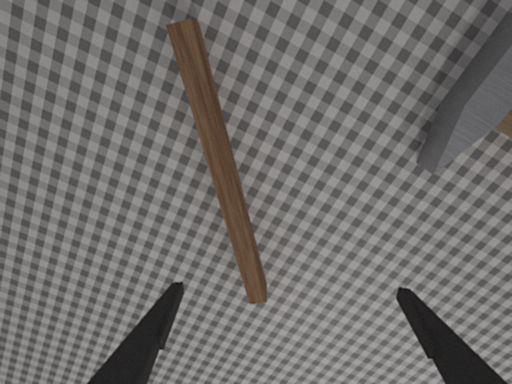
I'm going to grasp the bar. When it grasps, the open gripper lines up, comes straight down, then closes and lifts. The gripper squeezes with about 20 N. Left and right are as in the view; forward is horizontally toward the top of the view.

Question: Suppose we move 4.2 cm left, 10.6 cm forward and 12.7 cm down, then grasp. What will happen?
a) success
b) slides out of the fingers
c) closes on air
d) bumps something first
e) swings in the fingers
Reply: a

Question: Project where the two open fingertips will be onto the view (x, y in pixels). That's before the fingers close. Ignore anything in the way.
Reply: (155, 31) and (287, 30)

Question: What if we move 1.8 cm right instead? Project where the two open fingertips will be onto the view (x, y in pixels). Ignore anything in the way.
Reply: (226, 288) and (441, 293)
